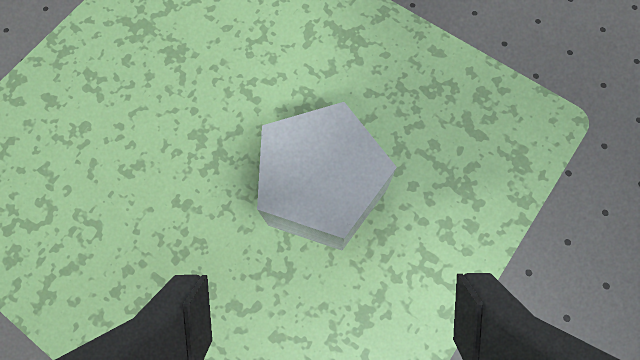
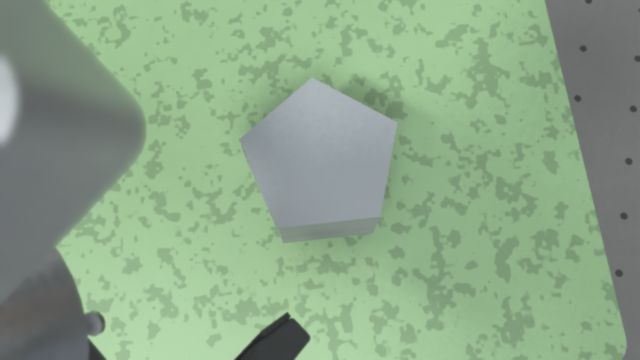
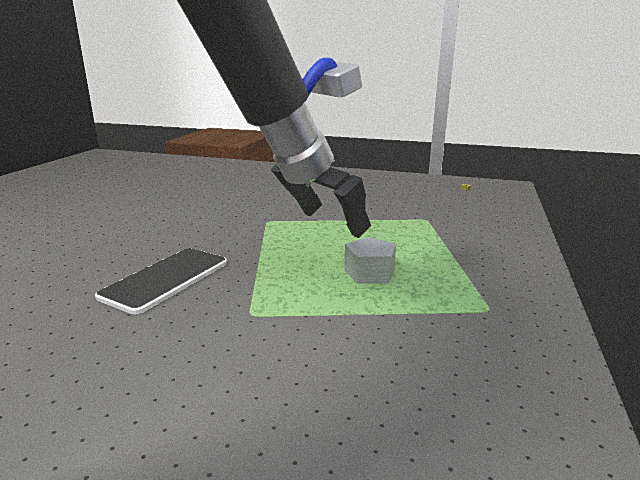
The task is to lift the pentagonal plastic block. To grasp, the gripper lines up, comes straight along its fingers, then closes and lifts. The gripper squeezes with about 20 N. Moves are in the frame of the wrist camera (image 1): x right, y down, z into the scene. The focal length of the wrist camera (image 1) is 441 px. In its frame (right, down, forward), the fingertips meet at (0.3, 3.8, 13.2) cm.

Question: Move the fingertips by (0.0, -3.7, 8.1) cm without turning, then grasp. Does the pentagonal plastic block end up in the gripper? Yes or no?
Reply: Yes

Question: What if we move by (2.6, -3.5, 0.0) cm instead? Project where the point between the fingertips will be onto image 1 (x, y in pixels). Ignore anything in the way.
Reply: (418, 189)

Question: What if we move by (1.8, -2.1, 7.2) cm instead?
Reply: (367, 217)

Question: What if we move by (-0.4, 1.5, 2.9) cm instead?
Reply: (318, 326)

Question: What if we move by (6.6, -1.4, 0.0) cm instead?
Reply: (552, 261)

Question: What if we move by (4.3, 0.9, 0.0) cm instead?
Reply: (476, 337)

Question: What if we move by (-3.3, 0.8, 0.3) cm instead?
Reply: (224, 329)
